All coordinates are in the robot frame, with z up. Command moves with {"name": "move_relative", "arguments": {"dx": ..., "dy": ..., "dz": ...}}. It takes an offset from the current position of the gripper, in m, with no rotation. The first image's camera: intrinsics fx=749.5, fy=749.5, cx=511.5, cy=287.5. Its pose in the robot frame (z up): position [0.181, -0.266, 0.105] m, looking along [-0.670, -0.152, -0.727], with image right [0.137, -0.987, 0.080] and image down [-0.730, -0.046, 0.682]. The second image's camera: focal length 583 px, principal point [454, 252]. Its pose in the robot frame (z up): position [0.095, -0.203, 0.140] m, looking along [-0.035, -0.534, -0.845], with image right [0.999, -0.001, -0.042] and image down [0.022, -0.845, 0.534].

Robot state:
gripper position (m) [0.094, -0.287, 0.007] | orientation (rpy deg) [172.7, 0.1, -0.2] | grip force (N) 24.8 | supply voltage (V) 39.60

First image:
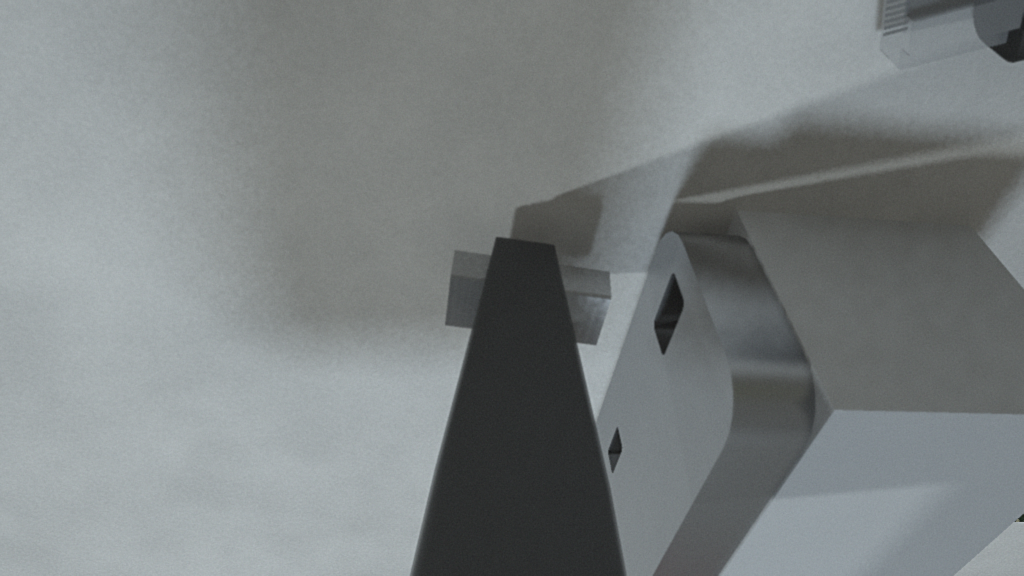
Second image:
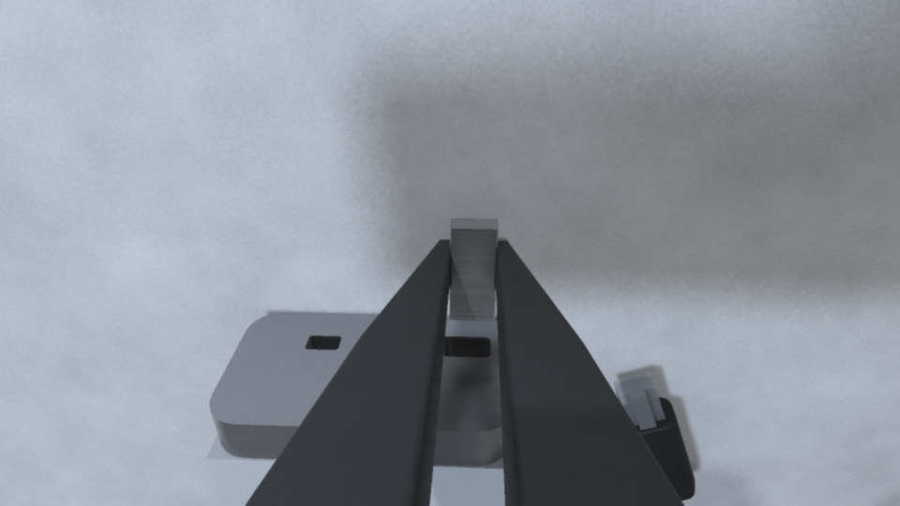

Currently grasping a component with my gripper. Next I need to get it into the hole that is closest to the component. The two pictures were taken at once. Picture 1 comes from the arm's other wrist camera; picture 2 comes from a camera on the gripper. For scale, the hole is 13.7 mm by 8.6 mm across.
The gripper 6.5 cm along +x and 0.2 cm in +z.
{"name": "move_relative", "arguments": {"dx": 0.065, "dy": 0.000, "dz": 0.002}}
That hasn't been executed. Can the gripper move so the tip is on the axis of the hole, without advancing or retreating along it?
{"name": "move_relative", "arguments": {"dx": -0.001, "dy": 0.000, "dz": -0.001}}
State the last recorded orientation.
[172.7, 0.1, -0.2]
